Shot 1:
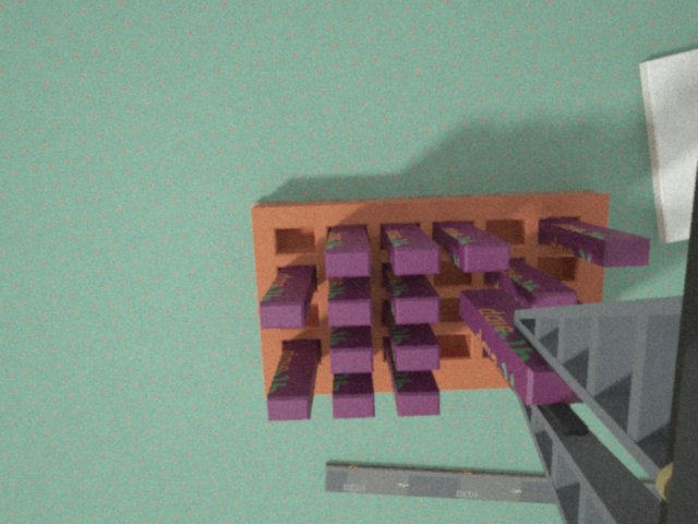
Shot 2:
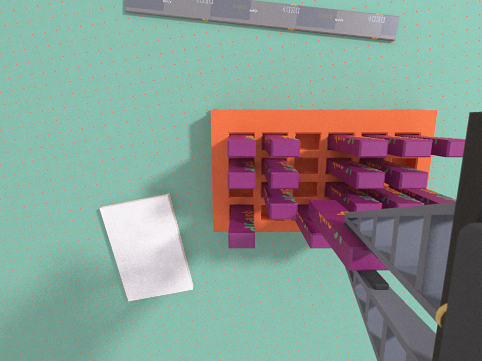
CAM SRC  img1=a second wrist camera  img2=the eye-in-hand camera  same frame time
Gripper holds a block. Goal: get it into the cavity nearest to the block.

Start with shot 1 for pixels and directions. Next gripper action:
It's lined up and straight, so guide it straight in.
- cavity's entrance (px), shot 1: [453, 273]
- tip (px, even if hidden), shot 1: [480, 301]
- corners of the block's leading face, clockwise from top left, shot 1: [462, 292], [499, 290], [498, 310], [461, 311]
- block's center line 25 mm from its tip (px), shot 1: [502, 324]
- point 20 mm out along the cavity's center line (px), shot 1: [463, 284]
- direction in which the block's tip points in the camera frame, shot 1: [0.00, -0.20, 0.98]
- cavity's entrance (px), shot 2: [305, 189]
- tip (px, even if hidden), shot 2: [321, 207]
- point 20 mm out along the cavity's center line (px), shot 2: [311, 196]
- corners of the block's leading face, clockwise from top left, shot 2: [310, 201], [332, 201], [332, 213], [309, 213]
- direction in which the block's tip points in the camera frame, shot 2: [0.00, -0.20, 0.98]
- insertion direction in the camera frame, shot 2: [0.00, -0.20, 0.98]
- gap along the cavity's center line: 44.7 mm
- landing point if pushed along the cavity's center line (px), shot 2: [305, 189]
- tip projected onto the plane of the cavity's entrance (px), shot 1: [453, 273]
